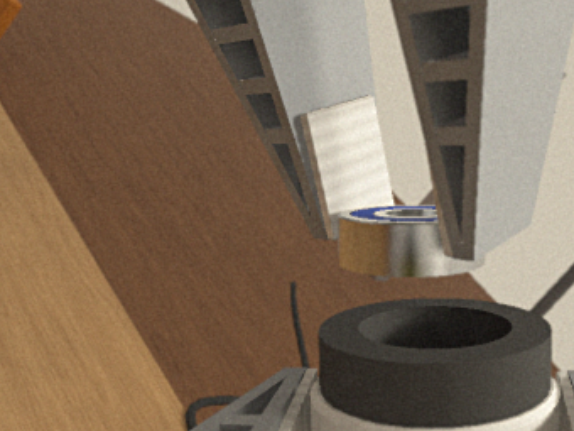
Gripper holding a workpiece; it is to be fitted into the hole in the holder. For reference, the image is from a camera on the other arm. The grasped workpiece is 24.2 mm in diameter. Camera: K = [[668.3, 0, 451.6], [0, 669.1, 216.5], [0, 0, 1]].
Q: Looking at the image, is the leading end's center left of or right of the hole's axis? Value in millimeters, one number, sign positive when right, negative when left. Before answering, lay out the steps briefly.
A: Leading end at (412, 261), hole at (435, 325)
Gap along the axis ≈ 9.6 mm
Pushed straight in, it lands at (413, 317)
Its miss has a component of 22.6 px left
Scale that way ≈ 6.09 px/mm
Offset = 22.6 / 6.09 = 3.7 mm
=> -3.7
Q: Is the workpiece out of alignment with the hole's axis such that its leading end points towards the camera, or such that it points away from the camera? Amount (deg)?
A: 1 deg away
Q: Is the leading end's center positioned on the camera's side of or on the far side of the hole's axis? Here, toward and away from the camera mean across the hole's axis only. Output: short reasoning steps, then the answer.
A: Leading end at (412, 261), hole at (435, 325)
Gap along the axis ≈ 9.6 mm
Pushed straight in, it lands at (413, 317)
Its miss has a component of 7.9 px away from the camera
Scale that way ≈ 1.65 px/mm
Offset = 7.9 / 1.65 = 4.8 mm
=> far side
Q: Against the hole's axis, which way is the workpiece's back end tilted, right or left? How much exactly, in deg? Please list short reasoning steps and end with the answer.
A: Leading end at (412, 261)
10 mm back along its center line: (412, 201)
If it were straight, that would be at (412, 201)
The difference has a component of 0.3 px right
At about 6.09 px/mm, that's 0.3 / 6.09 = 0.0 mm
Its back end leans asin(0.0 / 10) = 0° that way
=> 0 deg
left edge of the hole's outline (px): (358, 326)
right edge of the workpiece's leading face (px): (485, 261)
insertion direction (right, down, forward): [0.00, 0.99, 0.12]
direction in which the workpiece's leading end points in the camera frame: [-0.01, 0.99, 0.13]
